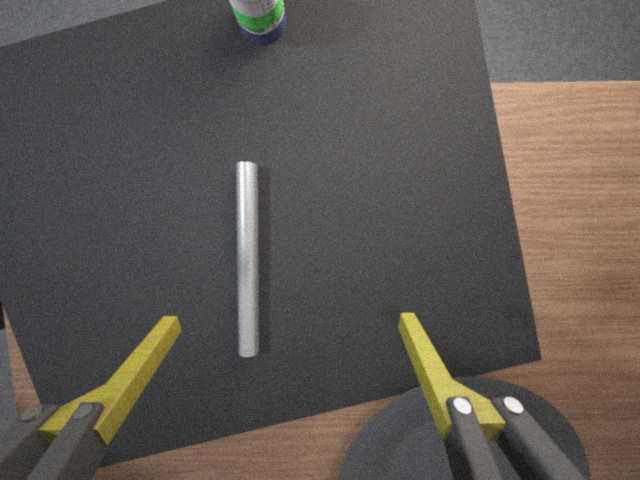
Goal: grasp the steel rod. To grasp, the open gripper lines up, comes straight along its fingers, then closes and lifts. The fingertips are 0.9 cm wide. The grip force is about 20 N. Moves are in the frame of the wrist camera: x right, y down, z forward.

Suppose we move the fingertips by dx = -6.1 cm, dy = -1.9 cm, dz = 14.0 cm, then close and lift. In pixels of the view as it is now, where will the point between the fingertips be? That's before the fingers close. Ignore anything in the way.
(245, 258)

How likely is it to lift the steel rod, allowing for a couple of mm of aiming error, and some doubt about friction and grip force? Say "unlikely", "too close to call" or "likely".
likely

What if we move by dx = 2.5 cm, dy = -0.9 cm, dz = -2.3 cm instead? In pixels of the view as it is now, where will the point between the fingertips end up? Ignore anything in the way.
(349, 316)

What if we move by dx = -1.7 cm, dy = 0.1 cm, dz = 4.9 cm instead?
(271, 300)

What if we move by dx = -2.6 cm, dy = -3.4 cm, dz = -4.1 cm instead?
(184, 252)

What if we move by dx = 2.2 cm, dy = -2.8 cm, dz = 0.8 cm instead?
(335, 260)

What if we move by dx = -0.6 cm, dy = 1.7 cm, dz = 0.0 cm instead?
(275, 360)

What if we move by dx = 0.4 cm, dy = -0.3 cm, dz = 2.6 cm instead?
(302, 302)

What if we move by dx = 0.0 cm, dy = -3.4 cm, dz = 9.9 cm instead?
(303, 244)

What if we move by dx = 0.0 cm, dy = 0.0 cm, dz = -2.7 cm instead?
(280, 347)
